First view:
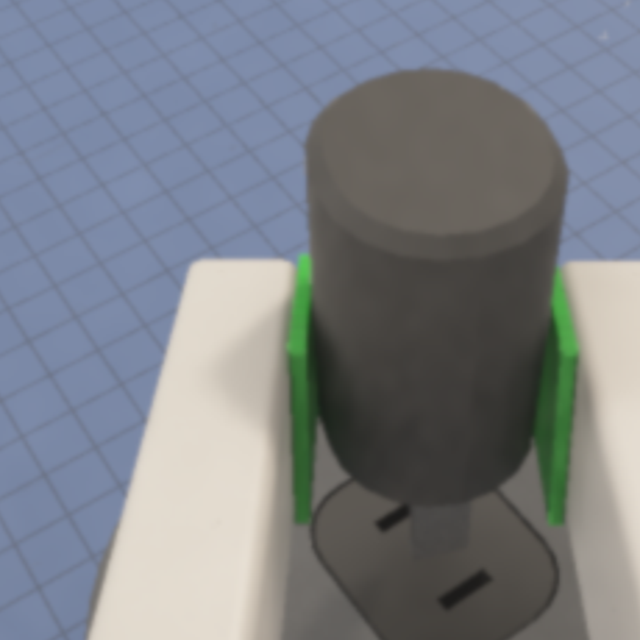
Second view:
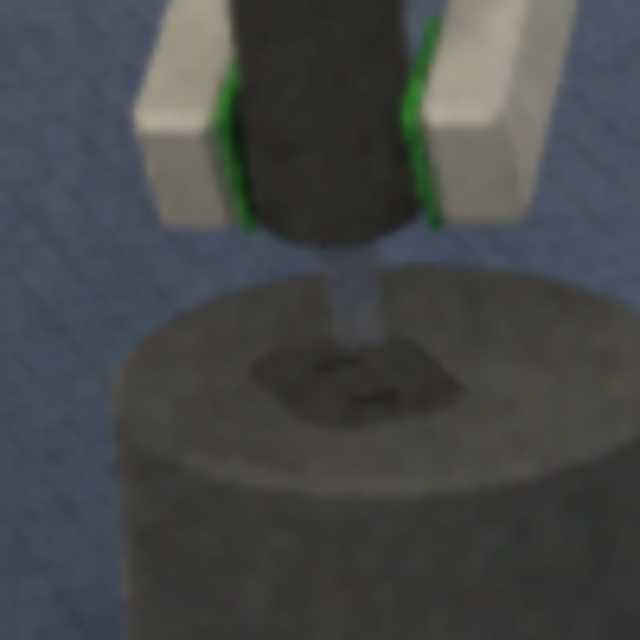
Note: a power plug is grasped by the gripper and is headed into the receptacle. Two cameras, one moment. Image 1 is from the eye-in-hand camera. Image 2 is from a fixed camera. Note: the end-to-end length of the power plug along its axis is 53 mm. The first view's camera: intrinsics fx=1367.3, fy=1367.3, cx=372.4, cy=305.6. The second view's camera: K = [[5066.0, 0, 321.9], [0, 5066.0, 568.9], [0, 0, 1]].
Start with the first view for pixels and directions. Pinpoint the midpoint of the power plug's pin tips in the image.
[421, 504]
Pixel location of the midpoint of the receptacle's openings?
[432, 550]
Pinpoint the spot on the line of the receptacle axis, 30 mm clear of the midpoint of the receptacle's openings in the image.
[420, 399]
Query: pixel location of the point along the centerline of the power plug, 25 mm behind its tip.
[427, 360]
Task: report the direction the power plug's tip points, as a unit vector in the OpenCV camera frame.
[0.00, 0.68, 0.73]
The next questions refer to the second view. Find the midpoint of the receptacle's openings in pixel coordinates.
[357, 380]
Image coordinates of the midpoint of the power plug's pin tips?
[359, 326]
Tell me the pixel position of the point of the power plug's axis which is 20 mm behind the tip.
[339, 182]
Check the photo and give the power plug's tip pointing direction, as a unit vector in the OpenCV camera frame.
[0.12, 0.88, 0.45]
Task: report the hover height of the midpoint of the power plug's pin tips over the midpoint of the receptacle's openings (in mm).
8.1
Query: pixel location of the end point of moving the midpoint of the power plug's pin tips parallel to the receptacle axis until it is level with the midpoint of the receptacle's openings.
[361, 385]
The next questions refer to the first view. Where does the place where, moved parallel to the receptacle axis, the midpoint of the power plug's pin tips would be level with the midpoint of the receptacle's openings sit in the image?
[424, 541]
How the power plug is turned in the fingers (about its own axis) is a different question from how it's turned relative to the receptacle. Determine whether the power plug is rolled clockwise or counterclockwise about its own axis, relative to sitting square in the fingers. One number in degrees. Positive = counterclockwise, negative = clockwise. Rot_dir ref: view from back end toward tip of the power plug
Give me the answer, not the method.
17
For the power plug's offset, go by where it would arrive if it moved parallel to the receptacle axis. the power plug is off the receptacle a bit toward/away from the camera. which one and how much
away, 1.3 mm
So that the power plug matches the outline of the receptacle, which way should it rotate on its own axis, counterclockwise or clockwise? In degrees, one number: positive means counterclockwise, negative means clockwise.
18
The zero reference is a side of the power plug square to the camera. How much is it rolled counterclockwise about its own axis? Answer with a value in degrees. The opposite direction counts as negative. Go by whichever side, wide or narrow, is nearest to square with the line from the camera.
20
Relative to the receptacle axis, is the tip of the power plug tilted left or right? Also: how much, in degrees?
4 degrees left
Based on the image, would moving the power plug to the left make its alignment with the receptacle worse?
Yes
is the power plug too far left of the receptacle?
yes
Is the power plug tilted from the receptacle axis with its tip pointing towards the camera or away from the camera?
Towards
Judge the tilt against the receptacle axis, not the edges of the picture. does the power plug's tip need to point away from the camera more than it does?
yes
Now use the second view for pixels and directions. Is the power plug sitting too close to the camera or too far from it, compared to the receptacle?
Too close
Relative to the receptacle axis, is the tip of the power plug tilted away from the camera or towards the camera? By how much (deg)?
2 degrees away
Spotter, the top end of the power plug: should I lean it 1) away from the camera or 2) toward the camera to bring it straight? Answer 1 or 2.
1
